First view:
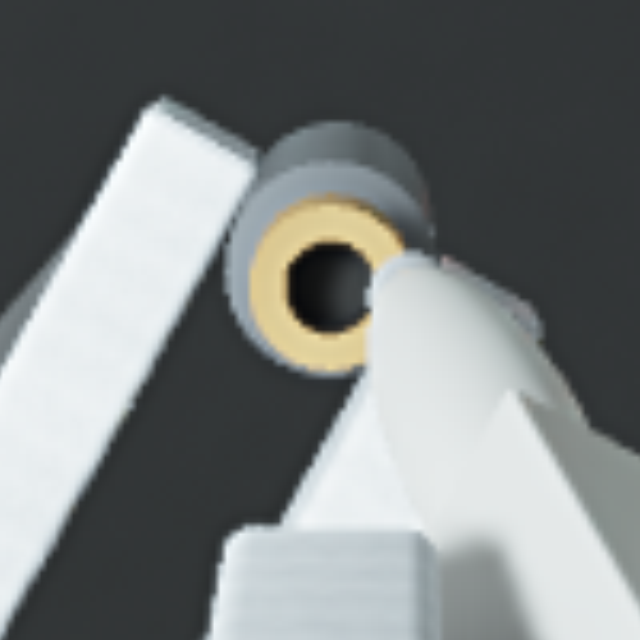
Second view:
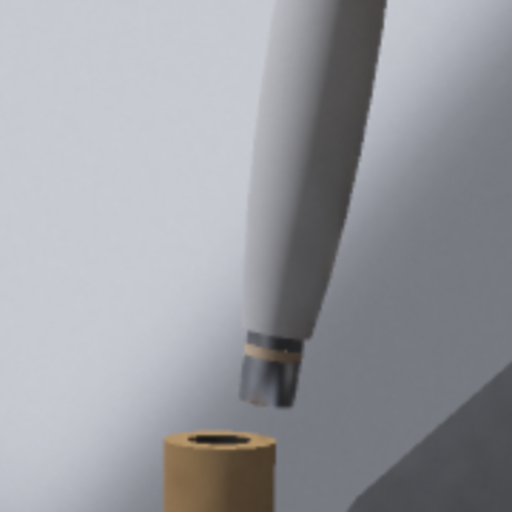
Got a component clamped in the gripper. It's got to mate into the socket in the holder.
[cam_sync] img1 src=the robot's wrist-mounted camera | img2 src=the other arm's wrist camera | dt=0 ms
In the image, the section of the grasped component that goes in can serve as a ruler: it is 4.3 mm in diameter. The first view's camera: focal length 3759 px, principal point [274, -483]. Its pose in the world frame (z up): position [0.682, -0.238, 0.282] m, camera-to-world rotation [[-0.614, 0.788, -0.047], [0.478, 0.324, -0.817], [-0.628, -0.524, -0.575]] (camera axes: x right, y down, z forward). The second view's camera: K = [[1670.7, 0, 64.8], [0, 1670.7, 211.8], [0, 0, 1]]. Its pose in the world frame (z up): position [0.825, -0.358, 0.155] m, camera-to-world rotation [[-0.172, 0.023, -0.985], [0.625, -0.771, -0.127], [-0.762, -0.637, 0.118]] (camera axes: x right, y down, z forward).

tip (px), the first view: [410, 294]
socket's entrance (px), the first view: [330, 287]
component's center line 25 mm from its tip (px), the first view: [481, 428]
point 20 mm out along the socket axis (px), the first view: [325, 342]
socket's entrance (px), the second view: [219, 439]
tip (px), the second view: [265, 402]
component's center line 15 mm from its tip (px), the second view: [297, 204]
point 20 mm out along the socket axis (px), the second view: [220, 168]
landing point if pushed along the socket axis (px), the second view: [265, 435]
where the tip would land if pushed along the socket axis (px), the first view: [410, 288]
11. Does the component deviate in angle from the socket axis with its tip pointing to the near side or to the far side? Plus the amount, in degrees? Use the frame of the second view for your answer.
far side, 1 degree
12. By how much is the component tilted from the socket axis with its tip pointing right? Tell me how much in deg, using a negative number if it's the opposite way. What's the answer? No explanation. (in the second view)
-9
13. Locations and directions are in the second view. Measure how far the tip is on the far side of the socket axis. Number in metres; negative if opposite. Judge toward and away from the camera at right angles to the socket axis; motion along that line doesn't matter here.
0.0022
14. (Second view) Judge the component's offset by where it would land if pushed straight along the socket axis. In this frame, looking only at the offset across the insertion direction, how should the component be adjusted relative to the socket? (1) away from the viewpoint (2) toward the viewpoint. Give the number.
2
